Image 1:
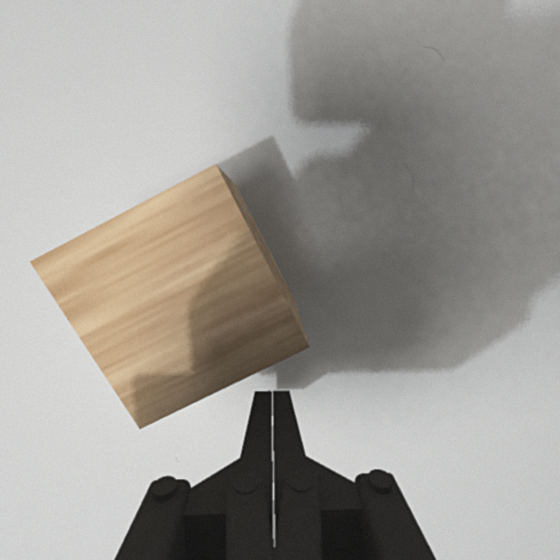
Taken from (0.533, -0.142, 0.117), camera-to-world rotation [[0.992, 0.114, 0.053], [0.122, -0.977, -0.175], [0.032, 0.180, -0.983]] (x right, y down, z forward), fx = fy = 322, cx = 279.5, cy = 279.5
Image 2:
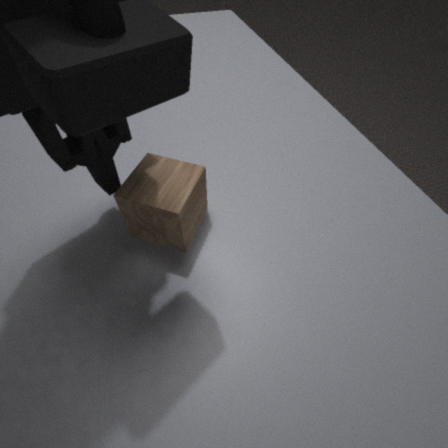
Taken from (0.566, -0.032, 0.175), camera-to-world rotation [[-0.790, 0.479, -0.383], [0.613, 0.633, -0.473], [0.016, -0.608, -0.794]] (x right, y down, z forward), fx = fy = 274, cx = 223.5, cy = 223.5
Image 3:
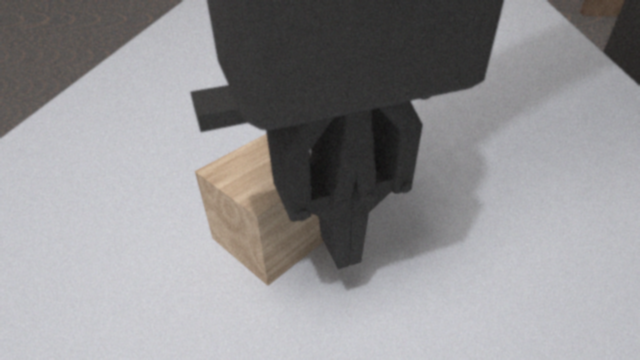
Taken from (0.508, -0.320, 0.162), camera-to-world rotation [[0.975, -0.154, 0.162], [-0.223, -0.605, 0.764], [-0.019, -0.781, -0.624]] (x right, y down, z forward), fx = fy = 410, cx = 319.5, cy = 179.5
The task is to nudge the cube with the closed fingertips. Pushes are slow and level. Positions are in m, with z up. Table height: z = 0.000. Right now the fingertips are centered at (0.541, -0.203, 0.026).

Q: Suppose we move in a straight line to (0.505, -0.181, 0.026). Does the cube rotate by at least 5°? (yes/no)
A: yes

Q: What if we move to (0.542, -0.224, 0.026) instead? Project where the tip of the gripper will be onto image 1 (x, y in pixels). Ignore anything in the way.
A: (268, 480)

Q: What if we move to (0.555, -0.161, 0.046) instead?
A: (356, 314)

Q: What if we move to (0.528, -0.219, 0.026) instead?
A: (226, 462)
